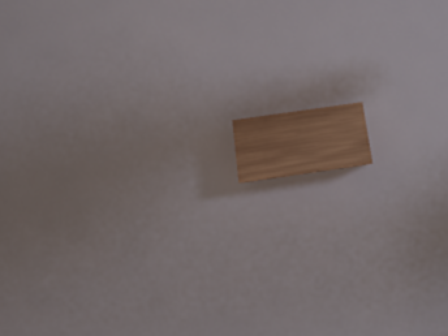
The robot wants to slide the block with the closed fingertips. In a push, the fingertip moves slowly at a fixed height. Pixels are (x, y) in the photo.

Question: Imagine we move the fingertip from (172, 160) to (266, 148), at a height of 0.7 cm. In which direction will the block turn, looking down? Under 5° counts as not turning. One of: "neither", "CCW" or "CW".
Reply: neither
